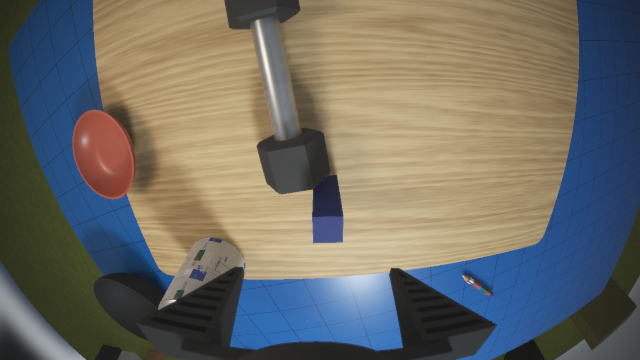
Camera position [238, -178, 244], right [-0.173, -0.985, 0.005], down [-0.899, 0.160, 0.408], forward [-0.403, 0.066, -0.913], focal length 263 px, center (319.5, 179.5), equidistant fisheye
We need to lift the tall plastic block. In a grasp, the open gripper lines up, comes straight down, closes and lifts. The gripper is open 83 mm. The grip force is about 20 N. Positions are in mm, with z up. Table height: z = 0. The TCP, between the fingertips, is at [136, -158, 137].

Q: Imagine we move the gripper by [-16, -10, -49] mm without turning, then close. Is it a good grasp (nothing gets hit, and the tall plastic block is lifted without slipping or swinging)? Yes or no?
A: No

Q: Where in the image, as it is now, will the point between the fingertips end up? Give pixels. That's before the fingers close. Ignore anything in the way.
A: [333, 241]

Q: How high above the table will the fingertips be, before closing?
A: 88 mm
